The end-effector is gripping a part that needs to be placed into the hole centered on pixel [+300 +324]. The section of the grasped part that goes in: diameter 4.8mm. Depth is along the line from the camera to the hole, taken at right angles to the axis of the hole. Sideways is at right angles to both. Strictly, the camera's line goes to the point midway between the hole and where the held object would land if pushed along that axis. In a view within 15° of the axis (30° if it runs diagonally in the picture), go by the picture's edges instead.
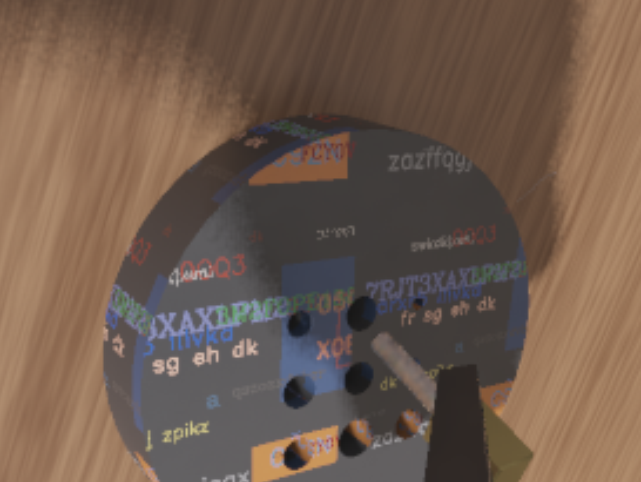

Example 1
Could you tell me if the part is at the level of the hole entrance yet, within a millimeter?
no
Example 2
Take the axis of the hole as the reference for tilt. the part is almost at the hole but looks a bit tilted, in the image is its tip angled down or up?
its tip is angled up.
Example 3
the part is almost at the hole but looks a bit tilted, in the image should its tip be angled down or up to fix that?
its tip should be angled down.
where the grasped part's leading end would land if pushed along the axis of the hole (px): (329, 311)
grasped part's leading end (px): (379, 340)
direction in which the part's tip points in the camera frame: [-0.59, -0.67, 0.45]
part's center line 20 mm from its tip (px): (438, 403)
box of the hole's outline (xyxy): [288, 311, 312, 337]
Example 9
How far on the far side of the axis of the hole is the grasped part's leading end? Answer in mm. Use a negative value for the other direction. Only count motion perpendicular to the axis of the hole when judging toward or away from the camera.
4.9
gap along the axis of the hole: 19.7 mm
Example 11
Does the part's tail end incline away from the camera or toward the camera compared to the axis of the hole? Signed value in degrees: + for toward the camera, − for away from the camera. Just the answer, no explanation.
-16
